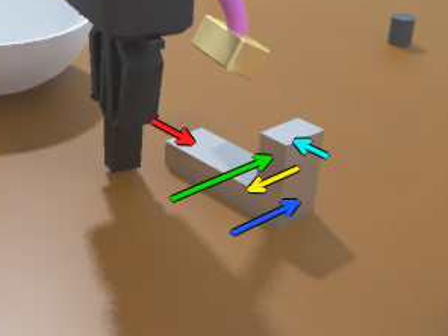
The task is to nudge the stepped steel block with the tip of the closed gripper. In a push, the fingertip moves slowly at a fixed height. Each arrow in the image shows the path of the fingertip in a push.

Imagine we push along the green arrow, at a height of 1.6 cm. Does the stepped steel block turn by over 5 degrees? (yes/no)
yes
